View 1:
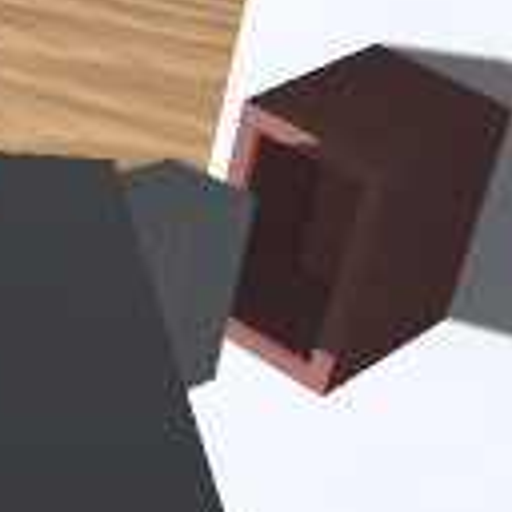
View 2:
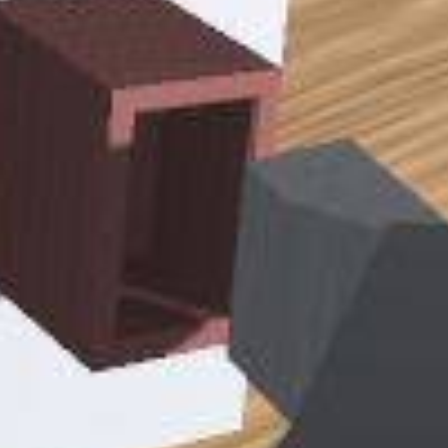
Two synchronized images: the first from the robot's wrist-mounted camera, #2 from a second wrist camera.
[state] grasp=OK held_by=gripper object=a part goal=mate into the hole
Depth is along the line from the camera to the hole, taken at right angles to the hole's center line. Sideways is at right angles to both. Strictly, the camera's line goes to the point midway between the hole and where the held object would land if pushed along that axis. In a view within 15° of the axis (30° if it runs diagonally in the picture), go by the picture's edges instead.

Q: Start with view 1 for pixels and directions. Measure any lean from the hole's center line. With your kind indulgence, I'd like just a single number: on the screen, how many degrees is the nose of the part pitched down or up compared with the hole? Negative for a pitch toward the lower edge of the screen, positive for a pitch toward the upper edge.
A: -4.9°

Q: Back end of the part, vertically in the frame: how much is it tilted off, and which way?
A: 4.9°, up

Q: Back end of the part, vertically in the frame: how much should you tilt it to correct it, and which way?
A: 4.9°, down

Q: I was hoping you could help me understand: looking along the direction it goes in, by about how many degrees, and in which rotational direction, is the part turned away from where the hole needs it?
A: 5.5° counterclockwise

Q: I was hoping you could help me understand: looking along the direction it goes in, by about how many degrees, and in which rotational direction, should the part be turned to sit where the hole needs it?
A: 5.5° clockwise

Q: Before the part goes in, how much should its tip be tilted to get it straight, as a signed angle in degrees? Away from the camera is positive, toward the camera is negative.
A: -5.6°

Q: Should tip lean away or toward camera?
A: toward

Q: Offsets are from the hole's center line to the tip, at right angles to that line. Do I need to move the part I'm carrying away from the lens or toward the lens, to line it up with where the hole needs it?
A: I need to move it toward the lens.

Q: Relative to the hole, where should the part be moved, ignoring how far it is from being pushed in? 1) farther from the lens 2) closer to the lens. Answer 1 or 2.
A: 2

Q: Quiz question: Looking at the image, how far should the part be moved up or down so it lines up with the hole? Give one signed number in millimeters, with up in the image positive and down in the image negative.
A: -2.7 mm

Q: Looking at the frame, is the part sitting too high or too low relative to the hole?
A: Too high

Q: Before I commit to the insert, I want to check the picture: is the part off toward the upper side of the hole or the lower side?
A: It's off toward the upper side in the picture.
